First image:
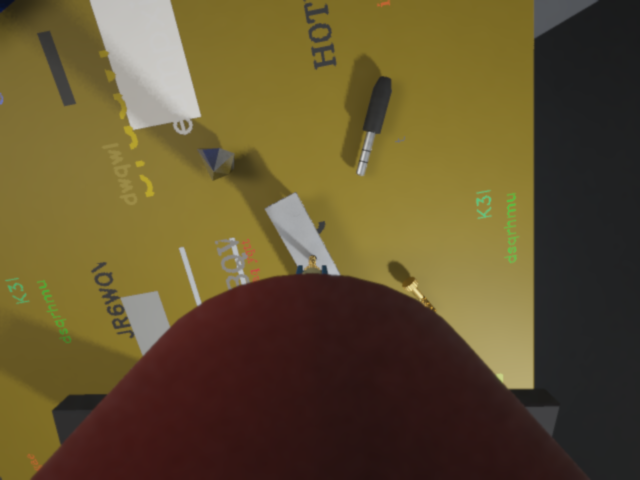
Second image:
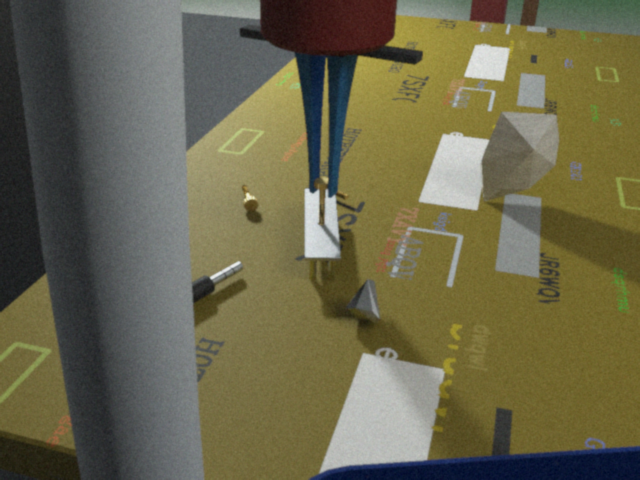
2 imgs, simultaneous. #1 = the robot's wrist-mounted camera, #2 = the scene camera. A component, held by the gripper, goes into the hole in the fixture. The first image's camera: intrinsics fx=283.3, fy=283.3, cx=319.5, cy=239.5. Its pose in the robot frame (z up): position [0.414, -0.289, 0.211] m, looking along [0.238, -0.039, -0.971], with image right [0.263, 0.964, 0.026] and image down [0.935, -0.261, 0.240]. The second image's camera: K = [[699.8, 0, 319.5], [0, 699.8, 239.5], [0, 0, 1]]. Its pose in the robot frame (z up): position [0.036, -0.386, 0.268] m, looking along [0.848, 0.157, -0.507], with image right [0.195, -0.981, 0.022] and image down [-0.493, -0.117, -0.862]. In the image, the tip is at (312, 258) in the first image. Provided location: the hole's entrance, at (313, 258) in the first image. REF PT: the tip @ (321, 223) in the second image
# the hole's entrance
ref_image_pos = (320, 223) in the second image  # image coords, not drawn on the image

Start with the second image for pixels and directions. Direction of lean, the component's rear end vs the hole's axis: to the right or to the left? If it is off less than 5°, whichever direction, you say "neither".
neither
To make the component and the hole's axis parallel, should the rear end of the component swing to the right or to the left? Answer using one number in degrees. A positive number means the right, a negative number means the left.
0
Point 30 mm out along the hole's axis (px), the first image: (313, 273)
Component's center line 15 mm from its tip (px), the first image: (312, 265)
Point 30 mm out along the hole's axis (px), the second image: (321, 186)
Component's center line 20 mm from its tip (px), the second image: (322, 199)
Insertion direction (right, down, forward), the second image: [-0.02, 0.86, 0.51]
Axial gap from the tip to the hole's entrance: 0.2 mm
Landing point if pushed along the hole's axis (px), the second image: (321, 223)
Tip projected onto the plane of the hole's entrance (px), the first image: (312, 258)
